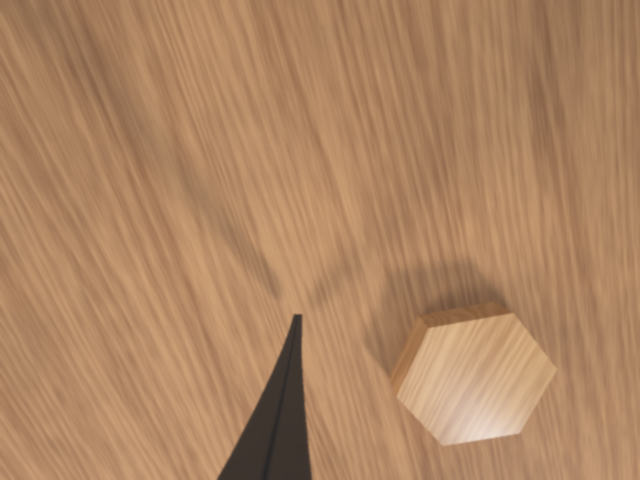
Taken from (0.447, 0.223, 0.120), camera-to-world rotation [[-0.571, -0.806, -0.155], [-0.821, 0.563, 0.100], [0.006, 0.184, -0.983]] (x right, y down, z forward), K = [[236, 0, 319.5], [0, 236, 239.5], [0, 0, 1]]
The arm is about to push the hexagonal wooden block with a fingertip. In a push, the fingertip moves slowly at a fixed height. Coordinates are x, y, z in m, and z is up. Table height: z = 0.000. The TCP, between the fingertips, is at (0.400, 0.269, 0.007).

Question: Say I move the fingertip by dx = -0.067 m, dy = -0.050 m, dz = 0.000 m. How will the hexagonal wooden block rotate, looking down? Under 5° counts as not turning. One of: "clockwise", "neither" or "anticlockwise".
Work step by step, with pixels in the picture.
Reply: The push goes from (298, 322) to (445, 367).
In the picture, it goes mostly right.
The center of mass is at (468, 374).
The push's line passes through the center of mass.
Pushing right, through the center of mass, slides it with almost no turn.
Answer: neither
